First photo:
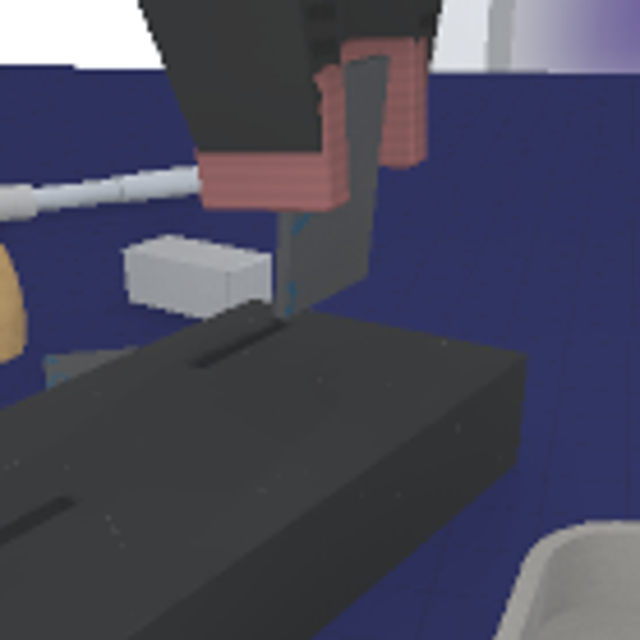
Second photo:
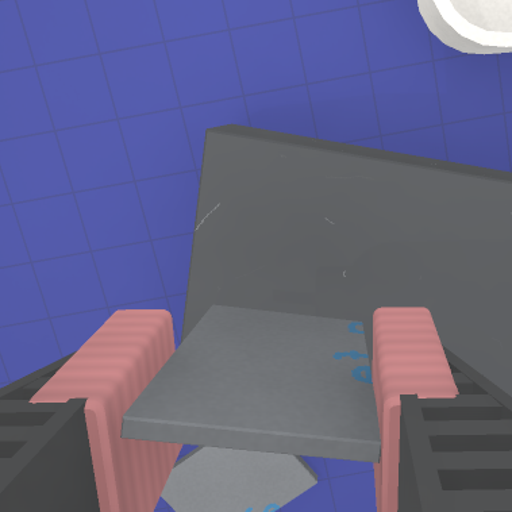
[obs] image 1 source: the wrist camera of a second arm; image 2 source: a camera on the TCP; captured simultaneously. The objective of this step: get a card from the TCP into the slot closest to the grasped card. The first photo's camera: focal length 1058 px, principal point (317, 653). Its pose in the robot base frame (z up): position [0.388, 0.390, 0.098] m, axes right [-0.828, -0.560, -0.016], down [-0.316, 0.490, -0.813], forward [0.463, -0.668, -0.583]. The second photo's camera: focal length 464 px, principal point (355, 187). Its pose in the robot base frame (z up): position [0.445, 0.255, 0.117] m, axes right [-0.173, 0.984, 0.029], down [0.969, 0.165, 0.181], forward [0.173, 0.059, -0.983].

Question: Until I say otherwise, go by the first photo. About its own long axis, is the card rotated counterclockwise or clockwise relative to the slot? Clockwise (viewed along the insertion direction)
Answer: Counterclockwise
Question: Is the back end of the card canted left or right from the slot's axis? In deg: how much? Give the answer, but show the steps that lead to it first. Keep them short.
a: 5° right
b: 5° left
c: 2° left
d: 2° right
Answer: Leading end at (322, 296)
10 mm back along its center line: (327, 230)
If it were straight, that would be at (321, 229)
The difference has a component of 6.2 px right
At about 6.68 px/mm, that's 6.2 / 6.68 = 0.9 mm
Its back end leans asin(0.9 / 10) = 5° that way, so its leading end points left
So: a
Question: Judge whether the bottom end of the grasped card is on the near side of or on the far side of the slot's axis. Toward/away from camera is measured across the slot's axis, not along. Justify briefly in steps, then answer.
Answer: The first photo: leading end at (322, 296), slot at (242, 341)
The second photo: leading end at (287, 319), slot at (285, 372)
Let g be the gap along the axis, d the offset away from the first photo's camera, and s the offset to the right in the first photo
s ≈ 13.1 mm
In the first photo it looks 6.2 mm out along the axis: 0.94 g + 0.33 d - 0.01 s = 6.2
In the second photo it looks -1.5 mm across the axis (right is positive): -0.78 d - 0.62 s = -1.5
Solving: g = 9.7 mm, d = -8.5 mm
So: Near side
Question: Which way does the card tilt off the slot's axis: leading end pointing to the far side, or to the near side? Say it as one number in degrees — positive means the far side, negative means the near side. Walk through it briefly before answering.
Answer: If it were straight, the card would be seen about 73° from end-on
It's seen about 70° from end-on
Its back end leans 73 - 70 = 3° to the near side, so its leading end points to the far side
So: 3
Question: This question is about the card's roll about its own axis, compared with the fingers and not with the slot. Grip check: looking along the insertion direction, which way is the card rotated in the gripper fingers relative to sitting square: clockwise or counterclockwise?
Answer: Clockwise
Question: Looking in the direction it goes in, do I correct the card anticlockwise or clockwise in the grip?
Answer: anticlockwise
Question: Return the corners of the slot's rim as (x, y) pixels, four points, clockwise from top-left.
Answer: (184, 363), (278, 318), (294, 322), (202, 367)
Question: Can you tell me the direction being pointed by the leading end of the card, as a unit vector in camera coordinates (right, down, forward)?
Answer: [-0.08, 0.77, 0.63]
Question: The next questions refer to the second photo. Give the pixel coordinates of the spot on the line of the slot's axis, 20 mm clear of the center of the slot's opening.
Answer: (269, 451)
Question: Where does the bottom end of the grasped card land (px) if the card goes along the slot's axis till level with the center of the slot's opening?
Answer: (293, 294)
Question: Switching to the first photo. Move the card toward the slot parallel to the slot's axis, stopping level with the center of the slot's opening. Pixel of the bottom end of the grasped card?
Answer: (323, 357)
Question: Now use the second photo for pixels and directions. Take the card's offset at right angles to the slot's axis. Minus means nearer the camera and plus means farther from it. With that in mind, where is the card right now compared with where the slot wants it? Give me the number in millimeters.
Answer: -15.6 mm
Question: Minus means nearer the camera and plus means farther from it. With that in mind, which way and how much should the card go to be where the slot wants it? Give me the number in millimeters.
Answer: +15.6 mm
